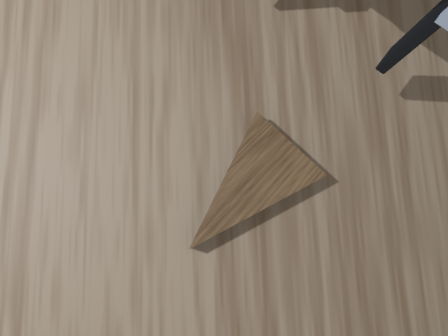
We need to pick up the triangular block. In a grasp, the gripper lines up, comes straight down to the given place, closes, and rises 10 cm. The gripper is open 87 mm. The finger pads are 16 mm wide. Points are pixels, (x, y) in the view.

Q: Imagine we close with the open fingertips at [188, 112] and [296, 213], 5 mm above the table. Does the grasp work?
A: Yes
